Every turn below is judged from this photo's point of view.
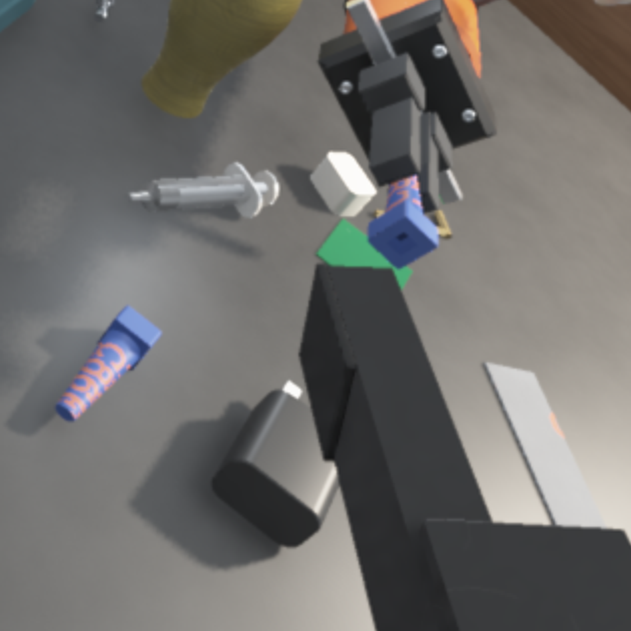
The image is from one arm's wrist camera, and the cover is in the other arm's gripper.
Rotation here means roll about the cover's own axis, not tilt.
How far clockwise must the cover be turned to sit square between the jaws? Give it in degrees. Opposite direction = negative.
17
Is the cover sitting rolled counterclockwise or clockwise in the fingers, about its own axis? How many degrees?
counterclockwise, 17 degrees
